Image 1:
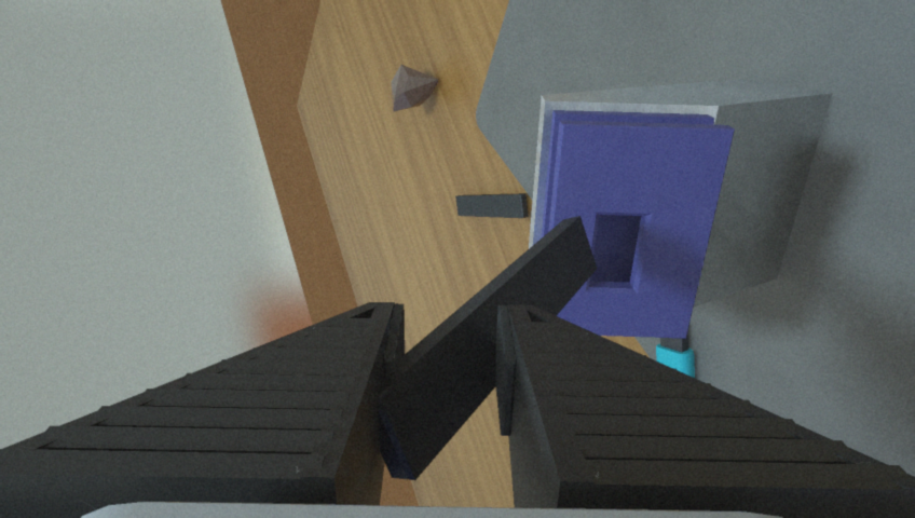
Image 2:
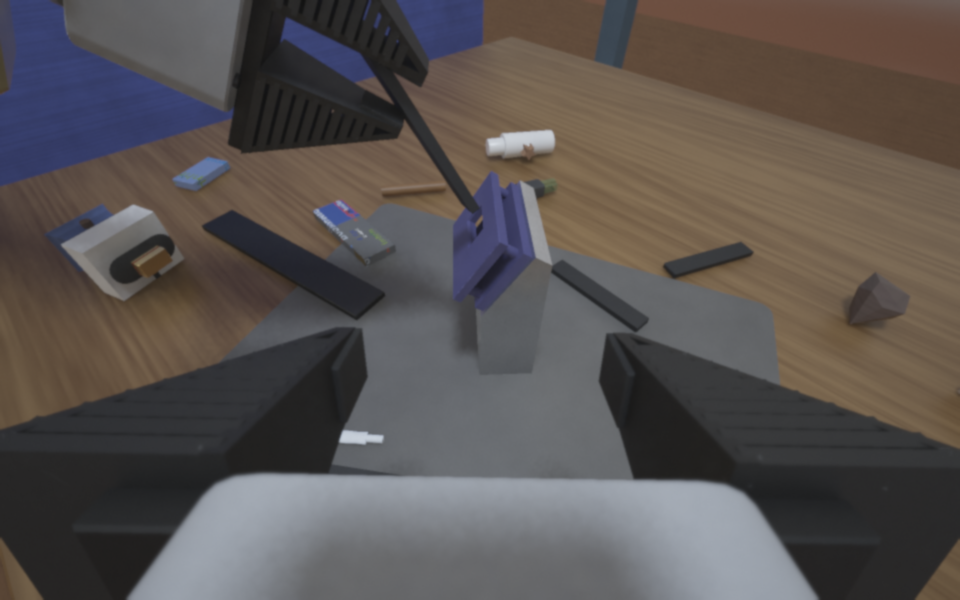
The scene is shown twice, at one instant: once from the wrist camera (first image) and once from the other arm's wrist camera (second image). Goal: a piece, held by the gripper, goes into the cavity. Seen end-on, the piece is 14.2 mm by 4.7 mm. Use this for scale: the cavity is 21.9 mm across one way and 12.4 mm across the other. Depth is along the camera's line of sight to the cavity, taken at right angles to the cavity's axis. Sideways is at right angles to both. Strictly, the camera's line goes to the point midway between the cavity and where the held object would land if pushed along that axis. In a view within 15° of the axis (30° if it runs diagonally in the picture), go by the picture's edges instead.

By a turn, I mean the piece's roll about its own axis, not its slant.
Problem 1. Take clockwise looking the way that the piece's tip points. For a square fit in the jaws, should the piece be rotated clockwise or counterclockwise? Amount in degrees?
25° clockwise

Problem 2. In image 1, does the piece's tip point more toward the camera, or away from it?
away

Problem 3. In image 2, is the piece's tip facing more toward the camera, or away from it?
away
